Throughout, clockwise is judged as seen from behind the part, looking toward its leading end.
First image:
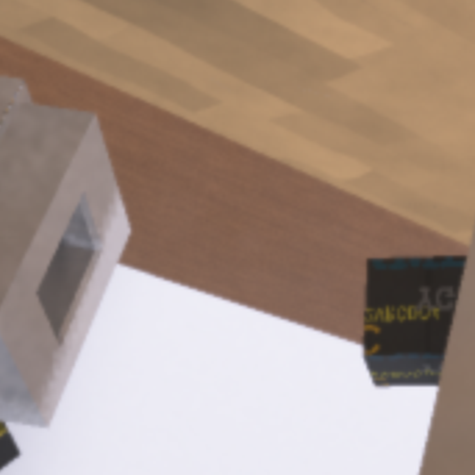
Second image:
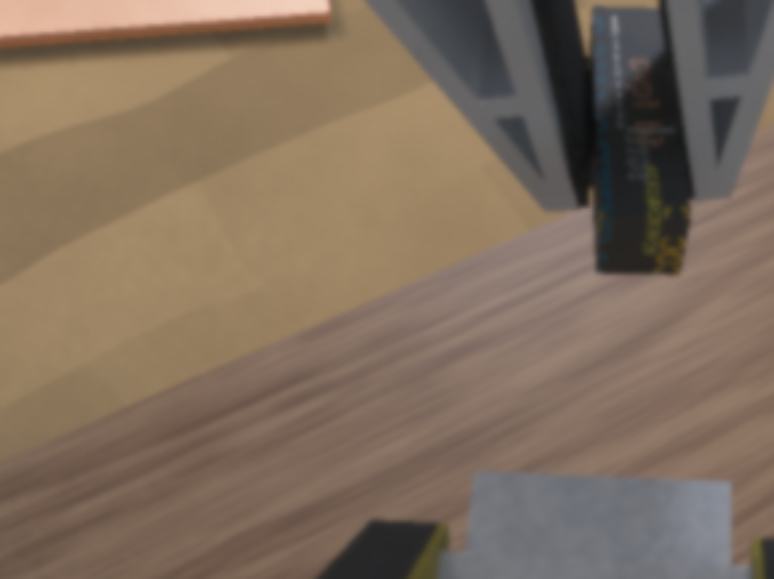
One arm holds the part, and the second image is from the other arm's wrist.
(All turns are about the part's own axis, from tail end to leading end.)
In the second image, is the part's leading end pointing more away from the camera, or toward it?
toward

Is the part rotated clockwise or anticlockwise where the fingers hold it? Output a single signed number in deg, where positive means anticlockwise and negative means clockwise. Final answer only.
12
